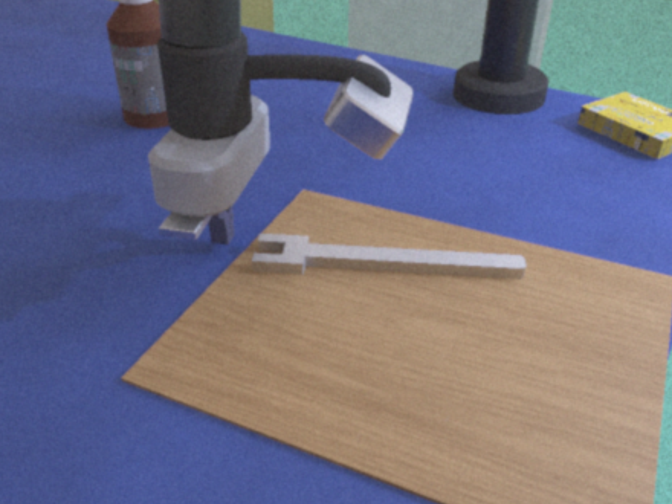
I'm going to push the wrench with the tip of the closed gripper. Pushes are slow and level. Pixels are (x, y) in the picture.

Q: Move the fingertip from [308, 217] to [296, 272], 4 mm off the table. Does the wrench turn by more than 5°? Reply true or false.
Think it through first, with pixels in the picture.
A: In the picture, it goes mostly down.
The center of mass is at [375, 258].
The push's line passes left of the center of mass.
Pushing down, left of the center of mass, turns it counterclockwise.
Answer: true
